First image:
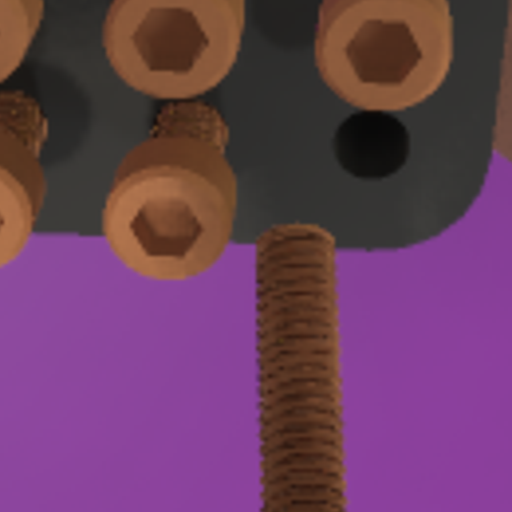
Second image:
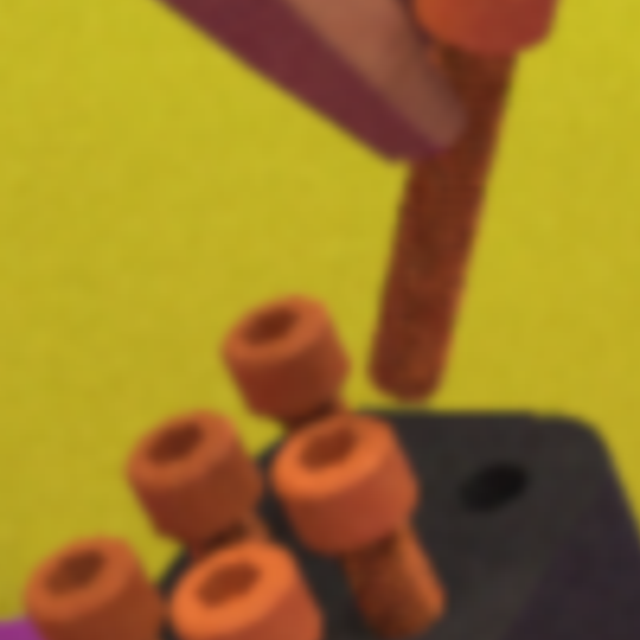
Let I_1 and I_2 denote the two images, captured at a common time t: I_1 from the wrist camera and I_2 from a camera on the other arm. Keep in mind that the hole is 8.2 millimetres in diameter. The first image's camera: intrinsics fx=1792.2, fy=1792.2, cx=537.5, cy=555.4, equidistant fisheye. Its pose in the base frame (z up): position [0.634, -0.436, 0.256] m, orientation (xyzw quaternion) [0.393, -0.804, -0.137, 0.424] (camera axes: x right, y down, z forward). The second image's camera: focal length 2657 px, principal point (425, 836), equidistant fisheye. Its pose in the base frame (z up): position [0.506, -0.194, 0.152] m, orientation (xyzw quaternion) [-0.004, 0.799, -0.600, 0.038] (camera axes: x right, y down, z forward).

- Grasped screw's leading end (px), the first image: (295, 242)
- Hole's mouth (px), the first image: (371, 145)
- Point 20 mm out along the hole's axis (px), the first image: (368, 232)
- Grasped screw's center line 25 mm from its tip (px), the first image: (303, 480)
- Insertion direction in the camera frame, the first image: [-0.06, -0.62, 0.78]
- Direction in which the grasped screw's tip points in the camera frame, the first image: [-0.09, -0.93, 0.35]
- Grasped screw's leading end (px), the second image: (404, 378)
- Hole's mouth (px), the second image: (492, 487)
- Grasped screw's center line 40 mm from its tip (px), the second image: (473, 59)
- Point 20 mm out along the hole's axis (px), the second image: (425, 338)
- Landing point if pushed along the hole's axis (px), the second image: (473, 531)
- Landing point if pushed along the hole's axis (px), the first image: (305, 152)

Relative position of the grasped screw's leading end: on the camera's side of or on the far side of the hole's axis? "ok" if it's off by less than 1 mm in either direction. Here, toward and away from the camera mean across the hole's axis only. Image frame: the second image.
Camera's side

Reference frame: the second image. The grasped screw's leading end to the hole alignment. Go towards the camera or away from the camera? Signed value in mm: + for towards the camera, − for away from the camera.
-6.1

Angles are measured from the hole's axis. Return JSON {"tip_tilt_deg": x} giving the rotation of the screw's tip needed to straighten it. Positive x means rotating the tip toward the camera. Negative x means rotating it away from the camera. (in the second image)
{"tip_tilt_deg": 18}

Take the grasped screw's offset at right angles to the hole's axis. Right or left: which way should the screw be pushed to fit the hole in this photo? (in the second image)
It should be pushed to the right.

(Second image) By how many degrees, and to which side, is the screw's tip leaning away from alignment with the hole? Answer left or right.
26 degrees, left

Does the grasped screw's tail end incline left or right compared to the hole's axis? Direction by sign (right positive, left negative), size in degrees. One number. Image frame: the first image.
6

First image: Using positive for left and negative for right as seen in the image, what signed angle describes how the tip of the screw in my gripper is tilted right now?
6°
